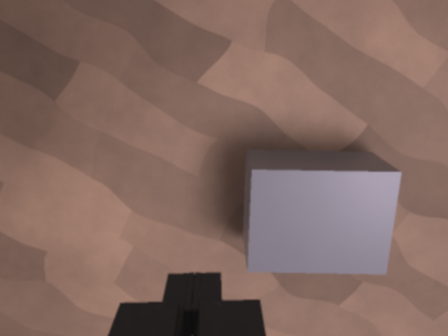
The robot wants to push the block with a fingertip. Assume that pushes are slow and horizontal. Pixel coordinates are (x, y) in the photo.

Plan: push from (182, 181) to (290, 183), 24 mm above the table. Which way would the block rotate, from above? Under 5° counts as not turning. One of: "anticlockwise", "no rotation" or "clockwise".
clockwise
